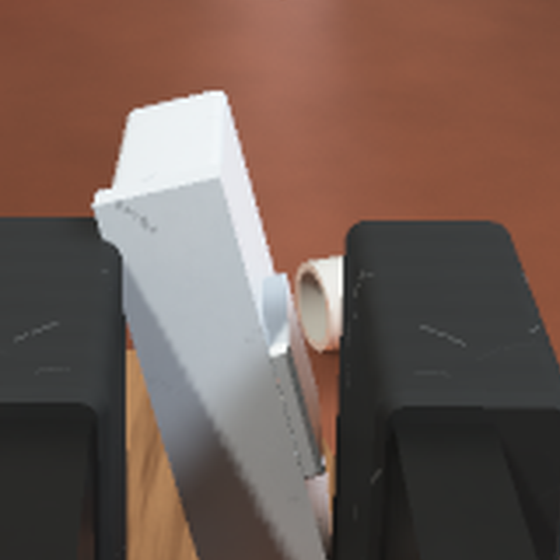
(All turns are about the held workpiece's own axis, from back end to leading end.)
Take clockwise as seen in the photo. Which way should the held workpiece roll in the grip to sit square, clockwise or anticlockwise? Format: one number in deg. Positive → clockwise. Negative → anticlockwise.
15
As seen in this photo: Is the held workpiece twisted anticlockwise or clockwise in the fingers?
anticlockwise
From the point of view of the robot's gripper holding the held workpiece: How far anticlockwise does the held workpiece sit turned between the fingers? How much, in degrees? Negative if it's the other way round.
15
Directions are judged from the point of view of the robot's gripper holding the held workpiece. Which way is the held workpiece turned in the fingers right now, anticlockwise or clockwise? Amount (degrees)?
15 deg anticlockwise
